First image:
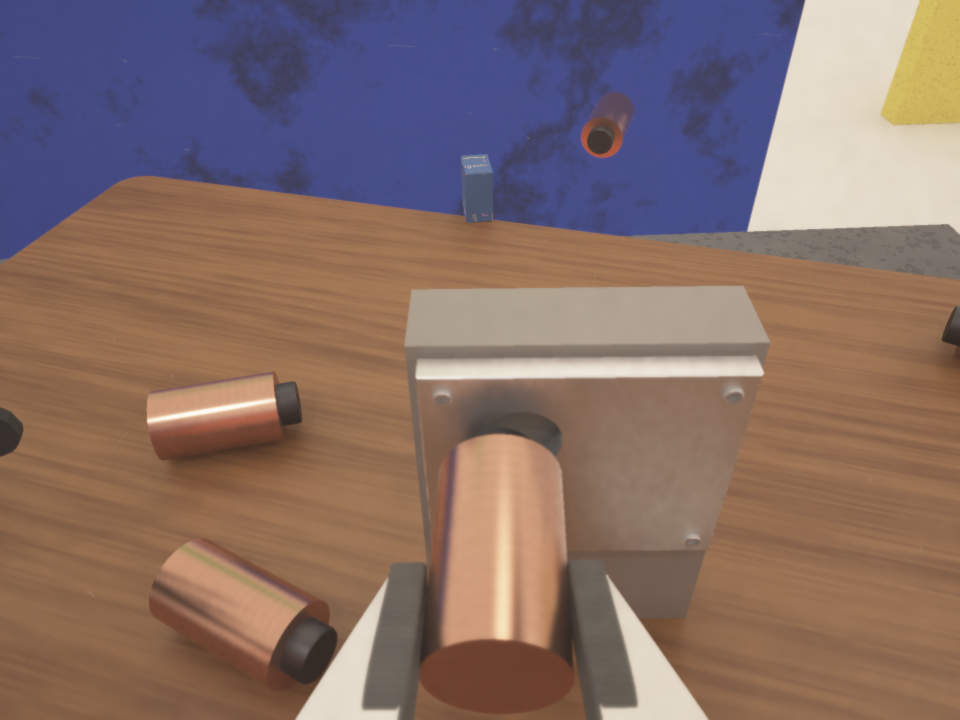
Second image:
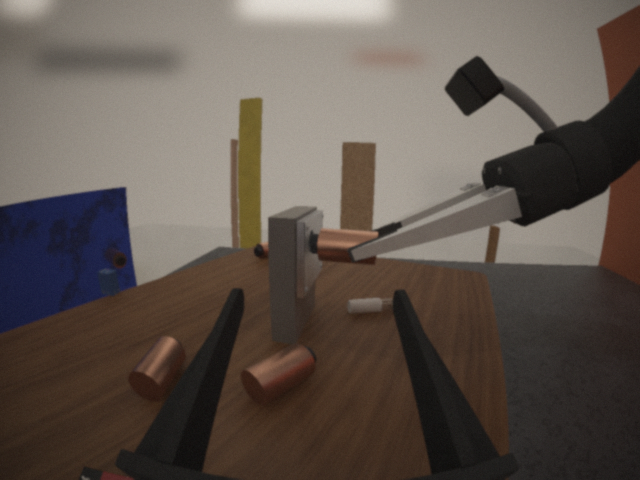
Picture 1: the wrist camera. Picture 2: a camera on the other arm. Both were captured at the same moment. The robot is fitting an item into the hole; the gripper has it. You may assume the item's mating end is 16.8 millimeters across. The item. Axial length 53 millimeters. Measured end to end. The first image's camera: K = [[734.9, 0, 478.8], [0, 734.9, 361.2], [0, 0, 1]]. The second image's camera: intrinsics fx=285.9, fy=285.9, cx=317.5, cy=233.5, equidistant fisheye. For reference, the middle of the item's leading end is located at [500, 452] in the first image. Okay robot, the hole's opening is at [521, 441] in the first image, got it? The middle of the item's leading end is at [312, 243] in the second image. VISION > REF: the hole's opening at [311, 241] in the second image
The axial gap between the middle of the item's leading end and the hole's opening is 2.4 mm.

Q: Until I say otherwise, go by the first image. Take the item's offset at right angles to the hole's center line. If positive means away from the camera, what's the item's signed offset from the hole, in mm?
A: +0.8 mm
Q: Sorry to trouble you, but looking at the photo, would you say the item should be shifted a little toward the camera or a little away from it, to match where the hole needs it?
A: toward
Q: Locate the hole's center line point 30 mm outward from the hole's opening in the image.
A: [527, 552]
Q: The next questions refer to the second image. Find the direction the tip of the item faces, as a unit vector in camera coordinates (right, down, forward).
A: [-0.97, -0.07, 0.23]
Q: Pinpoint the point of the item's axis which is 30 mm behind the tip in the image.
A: [348, 246]
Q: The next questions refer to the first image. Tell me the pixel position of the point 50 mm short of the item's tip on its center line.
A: [496, 662]
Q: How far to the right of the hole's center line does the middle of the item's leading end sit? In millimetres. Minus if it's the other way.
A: -4.7
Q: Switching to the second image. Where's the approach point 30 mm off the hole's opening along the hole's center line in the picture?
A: [346, 243]
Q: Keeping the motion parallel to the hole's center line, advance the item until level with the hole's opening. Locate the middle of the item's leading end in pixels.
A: [309, 243]
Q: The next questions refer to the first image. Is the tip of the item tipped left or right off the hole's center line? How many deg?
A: right, 2.0°
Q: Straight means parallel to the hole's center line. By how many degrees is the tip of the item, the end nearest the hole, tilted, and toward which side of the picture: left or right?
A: 2.0° to the right
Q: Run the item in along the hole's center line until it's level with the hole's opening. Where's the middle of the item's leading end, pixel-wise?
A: [500, 445]
